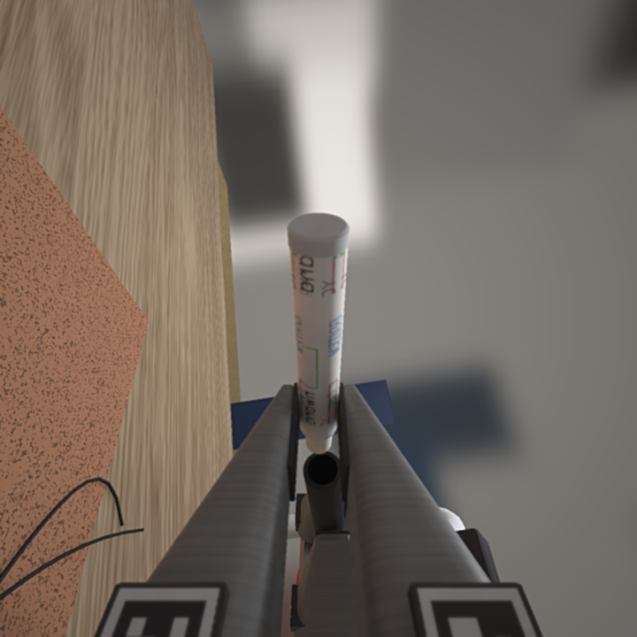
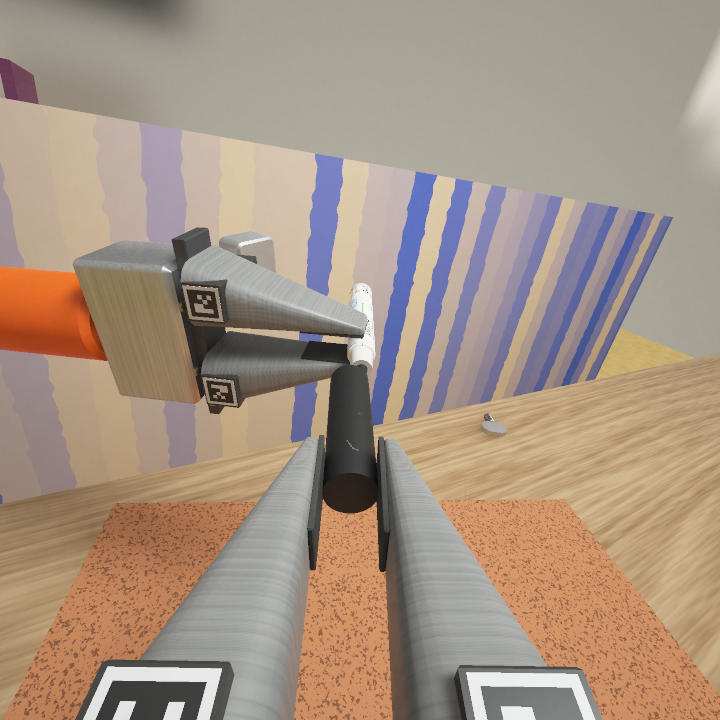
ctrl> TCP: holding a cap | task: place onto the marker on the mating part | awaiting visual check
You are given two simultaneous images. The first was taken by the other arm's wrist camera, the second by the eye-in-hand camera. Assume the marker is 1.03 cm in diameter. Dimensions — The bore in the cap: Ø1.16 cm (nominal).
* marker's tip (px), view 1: [318, 452]
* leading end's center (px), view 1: [322, 469]
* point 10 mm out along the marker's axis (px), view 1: [318, 464]
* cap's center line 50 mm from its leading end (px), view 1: [328, 516]
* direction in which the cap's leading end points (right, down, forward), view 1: [-0.06, -0.74, -0.67]
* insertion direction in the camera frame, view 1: [0.00, -0.76, -0.65]
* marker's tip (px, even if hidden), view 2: [361, 379]
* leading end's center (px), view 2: [349, 381]
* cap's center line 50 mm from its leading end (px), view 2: [350, 474]
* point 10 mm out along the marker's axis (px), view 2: [361, 394]
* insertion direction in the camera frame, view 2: [0.00, -0.53, 0.85]
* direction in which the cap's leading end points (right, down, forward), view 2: [-0.03, -0.47, 0.88]
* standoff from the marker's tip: 3.7 mm
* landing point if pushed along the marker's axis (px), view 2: [349, 375]
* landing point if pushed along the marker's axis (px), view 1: [322, 464]

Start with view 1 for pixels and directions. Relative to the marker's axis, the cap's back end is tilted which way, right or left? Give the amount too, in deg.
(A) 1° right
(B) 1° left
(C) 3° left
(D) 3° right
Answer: D

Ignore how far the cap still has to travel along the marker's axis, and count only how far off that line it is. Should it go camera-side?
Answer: No.

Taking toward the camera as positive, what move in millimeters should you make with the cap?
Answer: -4.7 mm

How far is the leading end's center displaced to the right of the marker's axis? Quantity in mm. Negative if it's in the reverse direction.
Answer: 1.6

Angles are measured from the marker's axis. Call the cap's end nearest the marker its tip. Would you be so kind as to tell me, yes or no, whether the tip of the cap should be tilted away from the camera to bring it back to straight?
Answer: Yes

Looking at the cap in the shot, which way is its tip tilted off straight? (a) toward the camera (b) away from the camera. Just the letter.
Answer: a
